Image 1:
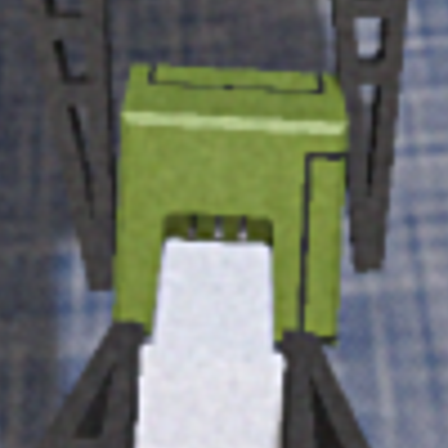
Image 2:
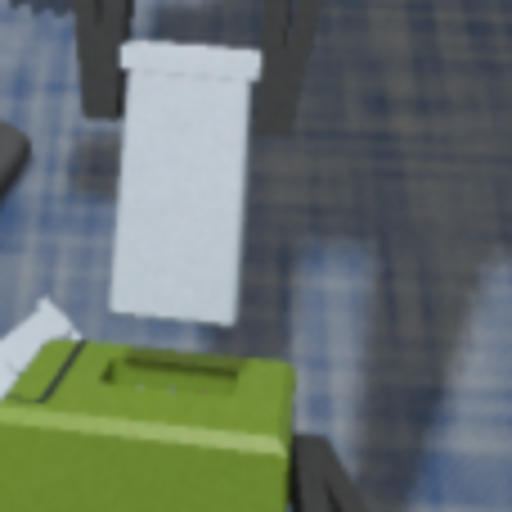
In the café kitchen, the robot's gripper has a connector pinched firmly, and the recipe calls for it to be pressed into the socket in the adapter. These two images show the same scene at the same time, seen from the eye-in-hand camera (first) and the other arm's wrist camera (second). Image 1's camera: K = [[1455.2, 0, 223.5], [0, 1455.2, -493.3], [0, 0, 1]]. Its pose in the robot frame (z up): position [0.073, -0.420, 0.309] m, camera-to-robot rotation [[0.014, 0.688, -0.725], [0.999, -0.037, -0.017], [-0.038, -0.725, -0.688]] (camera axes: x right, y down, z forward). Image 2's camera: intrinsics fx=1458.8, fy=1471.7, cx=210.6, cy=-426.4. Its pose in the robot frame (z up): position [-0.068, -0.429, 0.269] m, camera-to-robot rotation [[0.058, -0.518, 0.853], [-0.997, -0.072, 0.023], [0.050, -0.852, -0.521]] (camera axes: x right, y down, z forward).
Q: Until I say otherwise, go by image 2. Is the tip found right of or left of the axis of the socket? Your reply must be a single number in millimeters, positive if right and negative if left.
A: 0
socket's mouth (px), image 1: (216, 254)
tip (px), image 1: (215, 280)
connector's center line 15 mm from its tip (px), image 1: (212, 356)
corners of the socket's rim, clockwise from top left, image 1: (163, 211), (273, 217), (270, 297), (160, 291)
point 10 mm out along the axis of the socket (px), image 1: (214, 300)
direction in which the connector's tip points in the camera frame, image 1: [0.02, 0.02, 1.00]
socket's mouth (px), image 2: (170, 376)
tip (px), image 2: (175, 310)
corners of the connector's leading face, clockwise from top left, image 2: (120, 293), (240, 306), (234, 327), (107, 314)
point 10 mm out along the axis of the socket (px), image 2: (179, 261)
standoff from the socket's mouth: 6 mm
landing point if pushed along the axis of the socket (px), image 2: (170, 376)
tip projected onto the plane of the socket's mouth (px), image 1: (216, 254)
